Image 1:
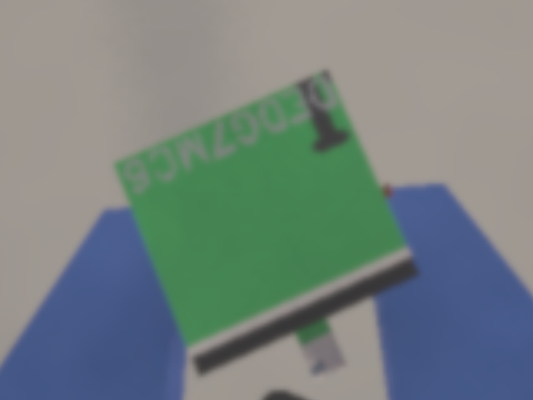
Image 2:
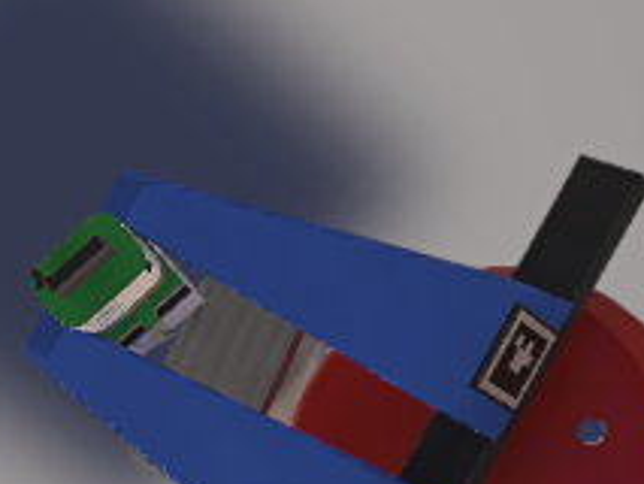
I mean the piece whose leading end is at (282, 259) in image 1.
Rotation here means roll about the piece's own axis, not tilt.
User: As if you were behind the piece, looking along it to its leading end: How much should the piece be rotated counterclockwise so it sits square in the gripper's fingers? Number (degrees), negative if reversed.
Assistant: -19.7

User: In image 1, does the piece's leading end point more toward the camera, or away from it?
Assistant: away
